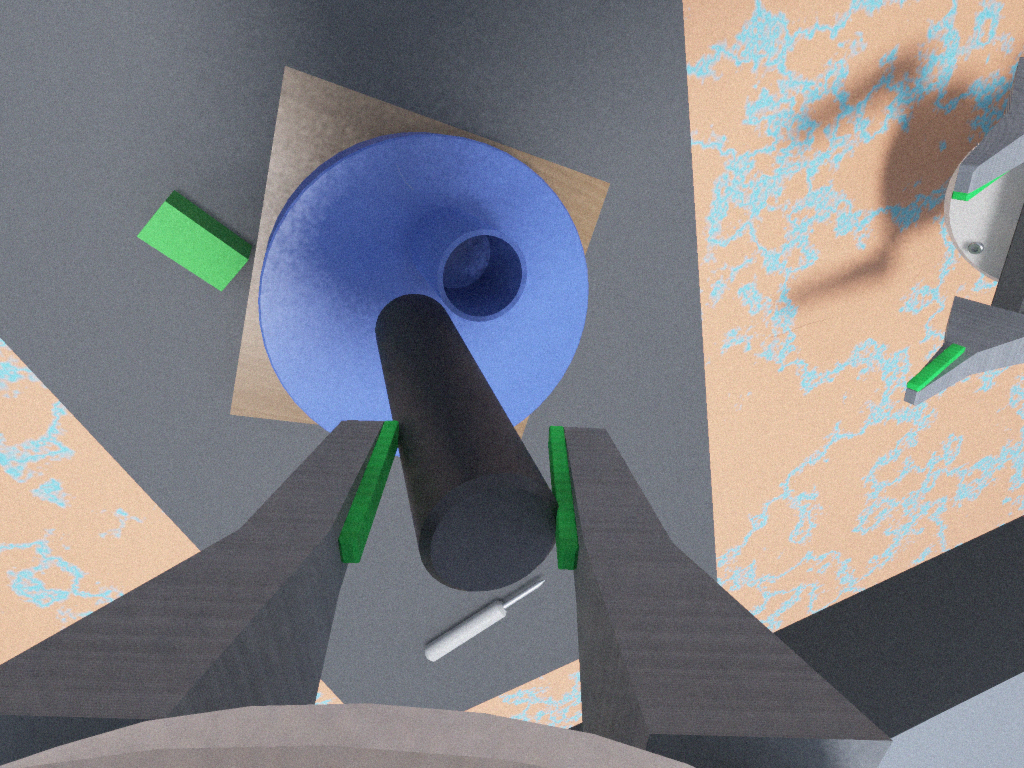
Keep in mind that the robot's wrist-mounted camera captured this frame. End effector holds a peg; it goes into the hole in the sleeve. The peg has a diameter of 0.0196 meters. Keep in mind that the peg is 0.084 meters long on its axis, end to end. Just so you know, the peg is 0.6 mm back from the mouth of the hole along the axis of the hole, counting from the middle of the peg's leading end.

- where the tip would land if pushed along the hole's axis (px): (412, 328)
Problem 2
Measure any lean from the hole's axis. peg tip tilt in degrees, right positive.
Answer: 3
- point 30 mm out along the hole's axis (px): (522, 311)
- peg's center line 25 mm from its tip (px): (427, 366)
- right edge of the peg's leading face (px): (445, 325)
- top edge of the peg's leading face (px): (410, 297)
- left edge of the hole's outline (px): (442, 280)
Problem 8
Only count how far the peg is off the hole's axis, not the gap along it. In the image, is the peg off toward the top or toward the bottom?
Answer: Bottom
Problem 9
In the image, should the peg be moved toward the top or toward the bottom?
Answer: Top
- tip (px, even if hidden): (413, 328)
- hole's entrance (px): (483, 277)
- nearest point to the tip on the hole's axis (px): (483, 277)
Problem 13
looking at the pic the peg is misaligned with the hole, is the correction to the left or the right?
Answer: to the right
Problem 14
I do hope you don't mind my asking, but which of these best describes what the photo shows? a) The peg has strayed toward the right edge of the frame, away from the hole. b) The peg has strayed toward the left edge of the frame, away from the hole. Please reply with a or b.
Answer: b
